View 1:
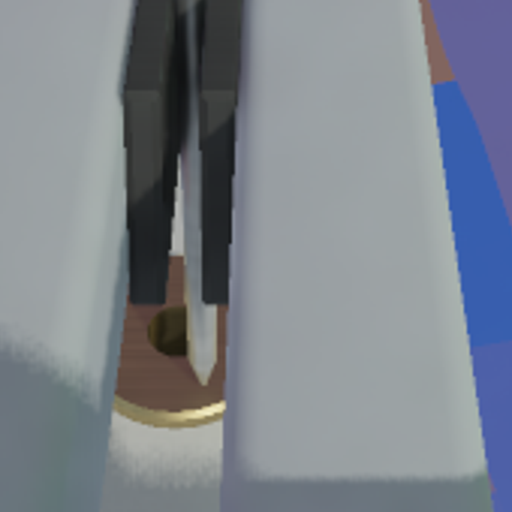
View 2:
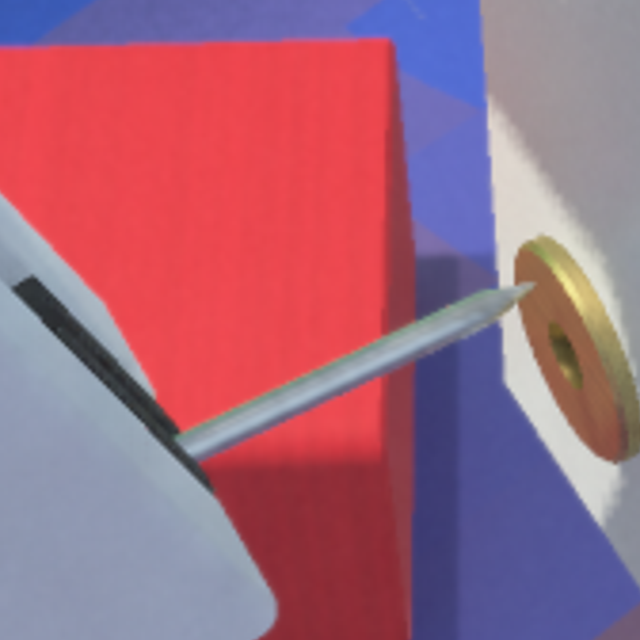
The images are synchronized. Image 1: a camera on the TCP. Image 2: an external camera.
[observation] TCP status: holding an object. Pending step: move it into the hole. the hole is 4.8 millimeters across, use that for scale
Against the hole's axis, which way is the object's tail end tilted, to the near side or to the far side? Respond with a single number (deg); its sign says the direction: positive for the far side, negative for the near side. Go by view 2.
+4
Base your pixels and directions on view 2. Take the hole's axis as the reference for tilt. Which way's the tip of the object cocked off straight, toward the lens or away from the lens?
Toward
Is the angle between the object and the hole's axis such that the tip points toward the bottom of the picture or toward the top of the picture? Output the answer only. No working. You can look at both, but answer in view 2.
up
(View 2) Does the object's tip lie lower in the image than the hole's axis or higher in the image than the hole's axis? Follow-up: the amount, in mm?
5 mm higher
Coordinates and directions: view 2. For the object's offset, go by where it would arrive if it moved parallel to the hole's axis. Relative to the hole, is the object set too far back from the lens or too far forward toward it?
Too far forward toward the lens, 3 mm.
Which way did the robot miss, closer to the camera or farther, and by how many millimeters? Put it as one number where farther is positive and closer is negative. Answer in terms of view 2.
-3 mm
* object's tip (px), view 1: [203, 384]
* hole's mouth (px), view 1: [178, 331]
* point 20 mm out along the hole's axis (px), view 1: [168, 158]
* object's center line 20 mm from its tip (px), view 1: [197, 193]
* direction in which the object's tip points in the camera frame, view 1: [0.00, 0.78, 0.63]
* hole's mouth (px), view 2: [565, 355]
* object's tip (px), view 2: [534, 284]
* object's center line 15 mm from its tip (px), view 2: [318, 387]
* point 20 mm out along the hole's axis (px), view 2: [278, 479]
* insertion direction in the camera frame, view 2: [0.84, -0.37, 0.39]
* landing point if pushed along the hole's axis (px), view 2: [547, 279]
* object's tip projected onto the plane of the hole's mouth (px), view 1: [204, 391]
